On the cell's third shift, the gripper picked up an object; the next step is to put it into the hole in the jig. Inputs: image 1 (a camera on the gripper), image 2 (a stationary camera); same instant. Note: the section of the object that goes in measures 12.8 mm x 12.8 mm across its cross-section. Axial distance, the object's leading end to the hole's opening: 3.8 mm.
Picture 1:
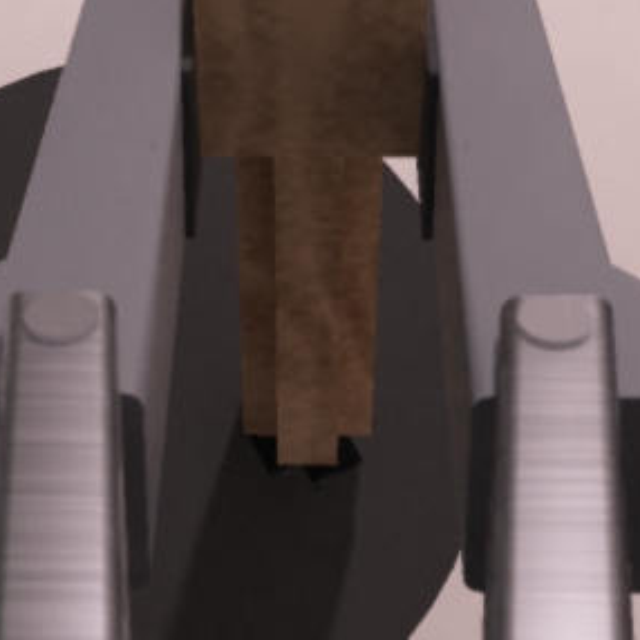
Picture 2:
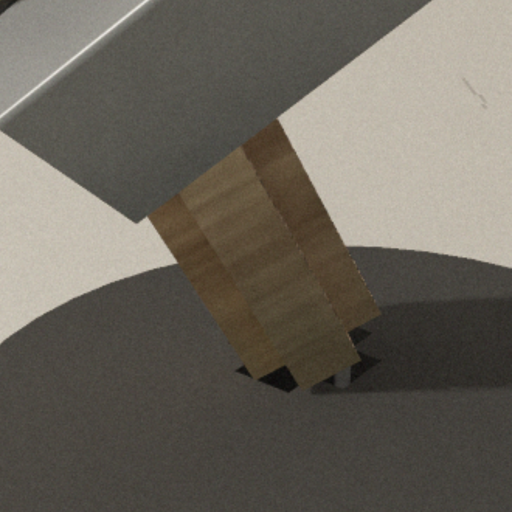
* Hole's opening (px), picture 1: (308, 419)
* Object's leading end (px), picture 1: (307, 410)
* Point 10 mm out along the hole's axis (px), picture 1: (338, 405)
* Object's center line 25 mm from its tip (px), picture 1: (308, 253)
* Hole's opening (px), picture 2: (304, 351)
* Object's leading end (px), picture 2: (306, 323)
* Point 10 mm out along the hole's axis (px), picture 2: (305, 256)
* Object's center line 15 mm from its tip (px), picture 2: (251, 230)
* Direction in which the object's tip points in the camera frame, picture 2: [0.27, 0.46, 0.85]
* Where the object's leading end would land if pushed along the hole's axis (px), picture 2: (306, 359)
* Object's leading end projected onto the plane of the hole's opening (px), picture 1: (296, 415)
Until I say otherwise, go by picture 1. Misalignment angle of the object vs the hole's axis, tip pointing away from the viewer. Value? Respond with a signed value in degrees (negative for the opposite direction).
3
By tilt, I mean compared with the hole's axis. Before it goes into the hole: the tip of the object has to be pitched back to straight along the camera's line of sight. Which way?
Toward the lens
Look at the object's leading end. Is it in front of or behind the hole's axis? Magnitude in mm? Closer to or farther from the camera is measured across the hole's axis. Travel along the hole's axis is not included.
In front, 1 mm
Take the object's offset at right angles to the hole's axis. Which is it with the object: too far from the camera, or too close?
Too close to the camera, 1 mm.
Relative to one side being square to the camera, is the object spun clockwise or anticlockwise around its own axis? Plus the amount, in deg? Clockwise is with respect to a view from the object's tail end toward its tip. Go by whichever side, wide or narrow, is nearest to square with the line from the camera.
0°
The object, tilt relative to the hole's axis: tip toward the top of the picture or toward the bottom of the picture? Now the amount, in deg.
Down, 31°
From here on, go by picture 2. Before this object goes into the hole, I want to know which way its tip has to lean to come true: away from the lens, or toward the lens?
Toward the lens
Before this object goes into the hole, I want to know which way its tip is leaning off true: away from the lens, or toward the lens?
Away from the lens
